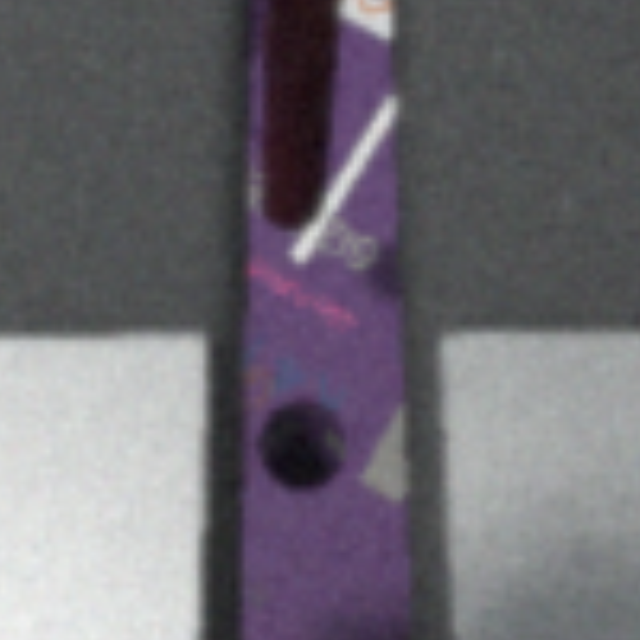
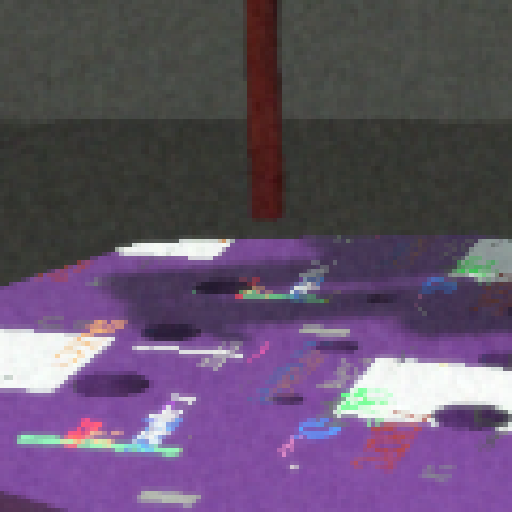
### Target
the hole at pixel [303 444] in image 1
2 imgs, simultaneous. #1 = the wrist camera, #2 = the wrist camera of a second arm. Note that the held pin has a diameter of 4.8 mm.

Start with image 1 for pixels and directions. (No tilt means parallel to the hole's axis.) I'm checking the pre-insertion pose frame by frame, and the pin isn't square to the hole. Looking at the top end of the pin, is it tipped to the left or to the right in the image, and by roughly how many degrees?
To the right, about 2.4°
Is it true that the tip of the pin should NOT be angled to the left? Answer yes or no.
yes
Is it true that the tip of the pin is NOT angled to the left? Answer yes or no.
no
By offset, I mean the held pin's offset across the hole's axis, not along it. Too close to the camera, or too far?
Too far.
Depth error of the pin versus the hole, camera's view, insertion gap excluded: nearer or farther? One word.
farther
